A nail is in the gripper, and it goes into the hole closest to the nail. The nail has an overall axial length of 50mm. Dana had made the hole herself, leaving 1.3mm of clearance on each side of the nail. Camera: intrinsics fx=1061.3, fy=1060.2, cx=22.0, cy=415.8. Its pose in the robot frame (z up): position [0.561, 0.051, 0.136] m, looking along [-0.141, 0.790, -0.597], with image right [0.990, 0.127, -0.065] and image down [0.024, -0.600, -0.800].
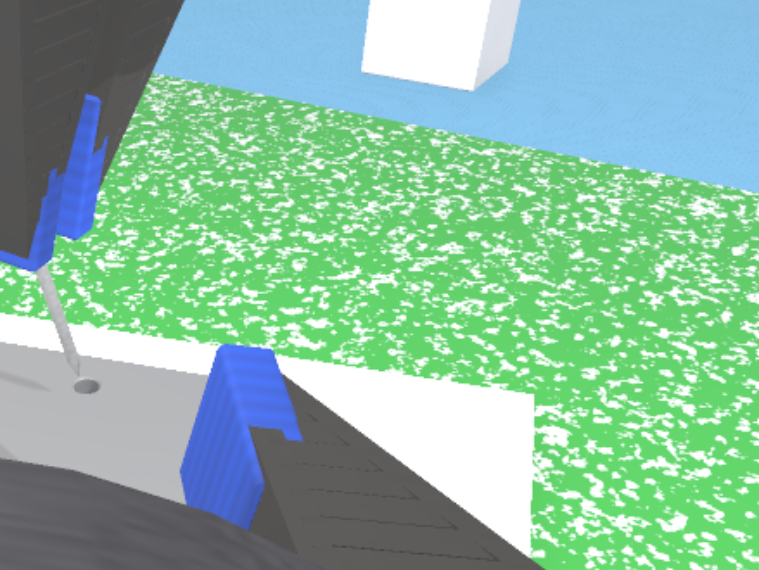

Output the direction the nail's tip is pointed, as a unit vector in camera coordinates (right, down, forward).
[0.28, 0.67, 0.69]

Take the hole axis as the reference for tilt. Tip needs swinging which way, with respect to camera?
Toward the camera.

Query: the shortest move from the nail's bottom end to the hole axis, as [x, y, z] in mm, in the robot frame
[0.6, 6.6, 0.0]

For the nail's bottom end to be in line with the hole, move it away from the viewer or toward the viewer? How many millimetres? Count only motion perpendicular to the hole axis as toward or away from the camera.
6 mm away

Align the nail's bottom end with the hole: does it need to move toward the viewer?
no

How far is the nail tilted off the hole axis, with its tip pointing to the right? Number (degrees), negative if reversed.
12

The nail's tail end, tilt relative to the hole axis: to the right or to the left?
left

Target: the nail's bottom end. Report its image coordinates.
(78, 374)

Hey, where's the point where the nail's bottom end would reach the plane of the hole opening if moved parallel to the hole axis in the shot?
(80, 406)

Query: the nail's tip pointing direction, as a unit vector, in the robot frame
[0.20, 0.18, -0.96]

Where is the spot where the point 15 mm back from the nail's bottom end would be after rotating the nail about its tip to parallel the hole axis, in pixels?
(75, 300)

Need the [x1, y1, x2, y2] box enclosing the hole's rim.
[73, 377, 99, 392]

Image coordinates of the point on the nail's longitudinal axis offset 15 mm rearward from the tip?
(56, 311)

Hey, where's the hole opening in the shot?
(86, 385)

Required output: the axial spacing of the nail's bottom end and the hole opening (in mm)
7
